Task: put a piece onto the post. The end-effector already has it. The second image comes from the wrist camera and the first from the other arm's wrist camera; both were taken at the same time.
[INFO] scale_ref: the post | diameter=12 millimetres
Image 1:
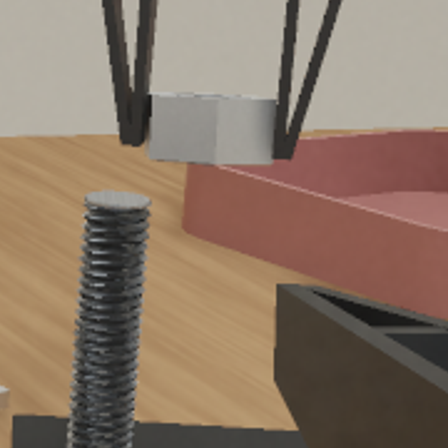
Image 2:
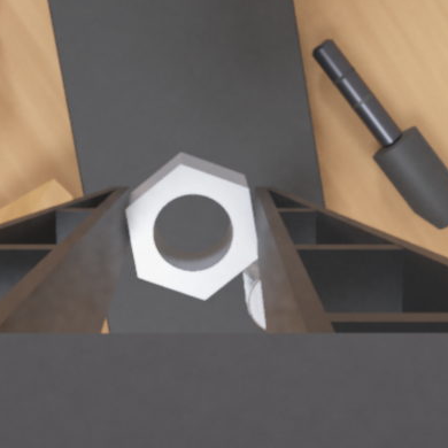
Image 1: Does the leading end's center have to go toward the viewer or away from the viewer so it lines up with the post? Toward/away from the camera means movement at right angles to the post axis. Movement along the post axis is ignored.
Away
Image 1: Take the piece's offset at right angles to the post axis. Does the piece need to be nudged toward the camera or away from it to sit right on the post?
Away from it
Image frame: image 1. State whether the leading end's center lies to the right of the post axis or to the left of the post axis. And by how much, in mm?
14 mm right
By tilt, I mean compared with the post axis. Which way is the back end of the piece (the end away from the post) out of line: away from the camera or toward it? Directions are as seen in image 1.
Away from the camera
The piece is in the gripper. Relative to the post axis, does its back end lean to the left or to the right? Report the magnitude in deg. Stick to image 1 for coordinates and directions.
2° left
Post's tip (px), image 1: (117, 197)
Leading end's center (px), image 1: (207, 160)
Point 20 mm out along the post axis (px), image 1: (126, 81)
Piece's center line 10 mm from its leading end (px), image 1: (210, 97)
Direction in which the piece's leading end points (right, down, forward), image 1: [-0.04, 0.99, 0.14]
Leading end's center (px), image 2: (192, 216)
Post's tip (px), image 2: (279, 302)
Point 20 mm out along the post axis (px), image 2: (288, 333)
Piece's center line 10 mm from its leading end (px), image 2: (193, 232)
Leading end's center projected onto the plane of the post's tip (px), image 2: (194, 206)
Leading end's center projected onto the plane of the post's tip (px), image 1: (200, 228)
